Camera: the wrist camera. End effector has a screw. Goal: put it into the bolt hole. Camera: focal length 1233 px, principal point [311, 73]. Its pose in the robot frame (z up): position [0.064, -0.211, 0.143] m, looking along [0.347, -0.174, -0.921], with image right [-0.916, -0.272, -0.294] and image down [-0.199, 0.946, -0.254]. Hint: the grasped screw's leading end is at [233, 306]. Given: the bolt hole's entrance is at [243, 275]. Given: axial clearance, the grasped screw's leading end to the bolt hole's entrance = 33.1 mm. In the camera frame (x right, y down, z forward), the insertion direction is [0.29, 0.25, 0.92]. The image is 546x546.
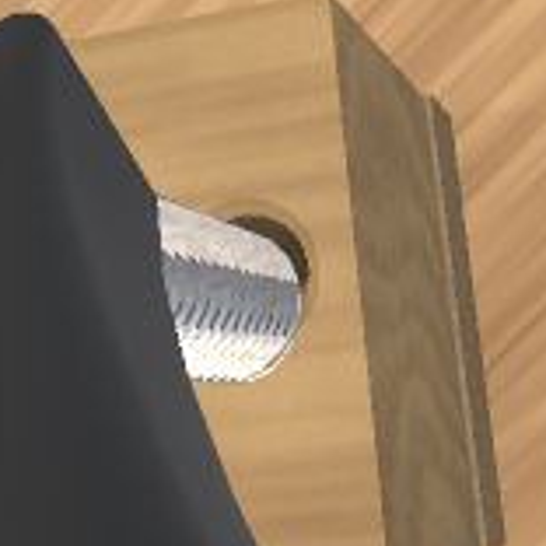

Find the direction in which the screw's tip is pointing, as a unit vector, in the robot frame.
[-0.02, 0.01, -1.00]

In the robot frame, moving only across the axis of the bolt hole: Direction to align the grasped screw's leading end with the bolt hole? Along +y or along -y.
-y

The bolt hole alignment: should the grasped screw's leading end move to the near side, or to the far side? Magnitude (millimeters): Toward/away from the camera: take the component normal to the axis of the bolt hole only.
Far side, 12.5 mm

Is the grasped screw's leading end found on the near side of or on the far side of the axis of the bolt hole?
Near side

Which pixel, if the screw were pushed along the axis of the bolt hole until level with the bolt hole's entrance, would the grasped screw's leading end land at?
[324, 327]

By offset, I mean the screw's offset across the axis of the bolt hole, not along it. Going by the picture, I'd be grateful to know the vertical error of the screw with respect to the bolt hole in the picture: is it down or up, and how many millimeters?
Down, 3.7 mm

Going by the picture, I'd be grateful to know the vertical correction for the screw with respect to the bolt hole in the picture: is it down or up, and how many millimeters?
Up, 3.7 mm

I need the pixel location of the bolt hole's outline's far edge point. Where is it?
[187, 260]

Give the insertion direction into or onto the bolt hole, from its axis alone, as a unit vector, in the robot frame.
[0.00, 0.00, -1.00]

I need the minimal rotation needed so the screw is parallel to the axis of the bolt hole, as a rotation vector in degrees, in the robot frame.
[0, -1, 0]

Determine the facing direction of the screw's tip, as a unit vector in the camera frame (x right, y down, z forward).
[0.31, 0.26, 0.91]

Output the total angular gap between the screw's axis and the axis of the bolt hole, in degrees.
1°

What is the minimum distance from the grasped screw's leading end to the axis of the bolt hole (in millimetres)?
13.1 mm
